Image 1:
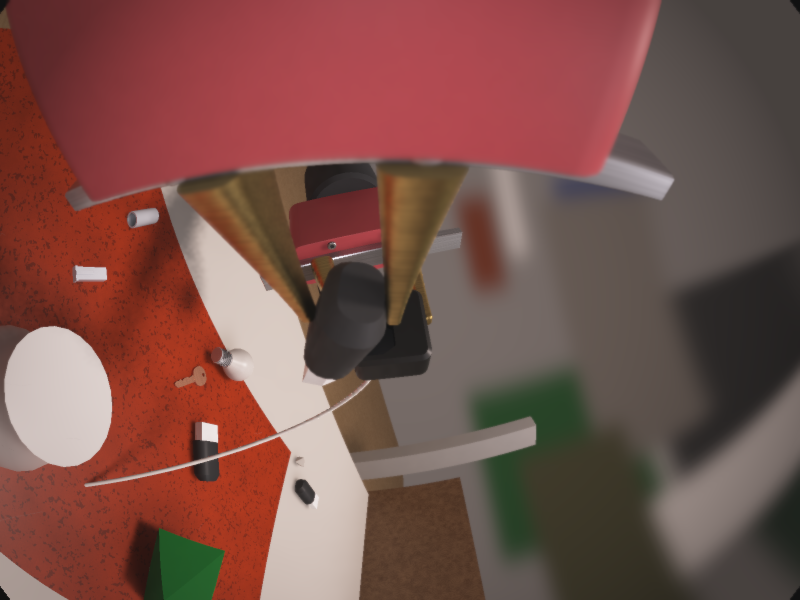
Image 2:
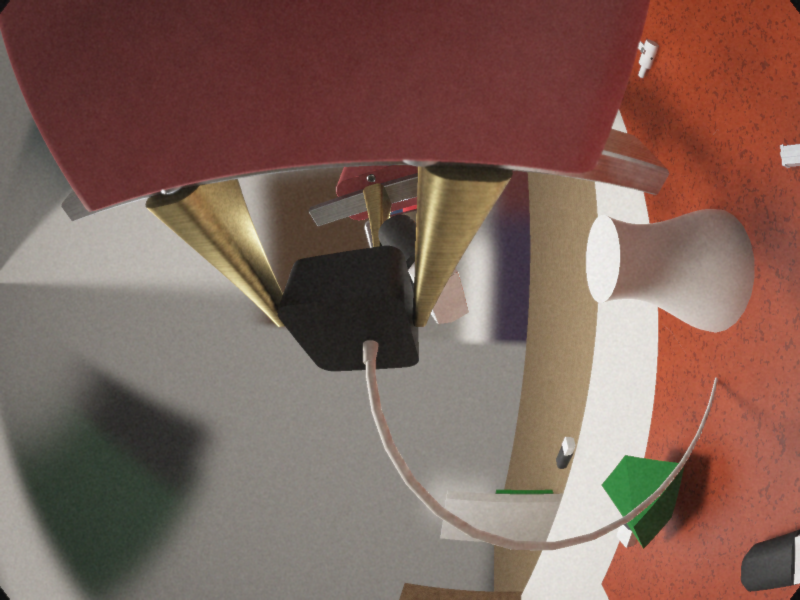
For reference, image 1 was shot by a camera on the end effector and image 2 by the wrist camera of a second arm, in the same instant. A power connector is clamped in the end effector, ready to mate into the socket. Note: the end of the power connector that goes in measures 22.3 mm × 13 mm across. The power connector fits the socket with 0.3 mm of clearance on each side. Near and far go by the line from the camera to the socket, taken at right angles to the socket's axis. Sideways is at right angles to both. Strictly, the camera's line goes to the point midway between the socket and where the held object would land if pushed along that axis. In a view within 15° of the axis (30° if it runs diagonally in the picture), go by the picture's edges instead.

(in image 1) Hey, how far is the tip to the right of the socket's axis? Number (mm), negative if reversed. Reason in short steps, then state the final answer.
Tip at [322, 358], socket at [377, 329]
Gap along the axis ≈ 3.1 mm
Pushed straight in, it lands at [323, 361]
Its miss has a component of 61.2 px to the left
Scale that way ≈ 2.41 px/mm
Offset = 61.2 / 2.41 = 25.4 mm
Answer: -25.4
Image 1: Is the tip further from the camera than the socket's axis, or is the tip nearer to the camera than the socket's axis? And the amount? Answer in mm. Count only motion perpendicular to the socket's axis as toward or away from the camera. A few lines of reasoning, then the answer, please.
Image 1: tip at [322, 358], socket at [377, 329]
Image 2: tip at [448, 302], socket at [375, 293]
Let g be the gap along the axis, d the offset away from image 1's camera, and s the offset to the right in image 1
s ≈ -25.4 mm
In image 1 it looks -9.0 mm out along the axis: 0.47 g + 0.86 d + 0.18 s = -9.0
In image 2 it looks -0.8 mm out along the axis: 0.75 g + 0.66 d - 0.05 s = -0.8
Solving: g = 3.4 mm, d = -7.0 mm
Answer: Nearer, 7.0 mm
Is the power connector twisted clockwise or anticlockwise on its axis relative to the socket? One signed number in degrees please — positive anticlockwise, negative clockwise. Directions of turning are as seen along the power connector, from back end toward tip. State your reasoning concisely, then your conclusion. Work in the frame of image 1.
Across its tip, its midline runs from [306, 355] to [337, 361]
Matched to the socket, that would run from [306, 357] to [337, 359]
So it's rolled about 8° clockwise
Answer: -8
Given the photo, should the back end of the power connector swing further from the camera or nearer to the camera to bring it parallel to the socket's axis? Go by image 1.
Further
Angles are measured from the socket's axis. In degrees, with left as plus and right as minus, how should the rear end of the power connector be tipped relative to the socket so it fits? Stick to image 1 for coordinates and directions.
+21°
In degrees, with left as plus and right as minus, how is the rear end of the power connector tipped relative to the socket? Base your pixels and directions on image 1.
-21°
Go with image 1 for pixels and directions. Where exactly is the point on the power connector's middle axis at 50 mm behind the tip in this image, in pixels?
[358, 298]
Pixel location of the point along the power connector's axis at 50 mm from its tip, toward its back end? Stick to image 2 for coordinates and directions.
[398, 237]
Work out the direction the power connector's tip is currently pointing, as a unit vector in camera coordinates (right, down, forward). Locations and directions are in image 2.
[0.35, 0.61, -0.71]
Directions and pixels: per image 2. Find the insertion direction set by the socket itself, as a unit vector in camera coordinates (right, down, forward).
[-0.02, 0.76, -0.64]
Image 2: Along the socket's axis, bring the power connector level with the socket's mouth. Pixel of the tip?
[449, 309]
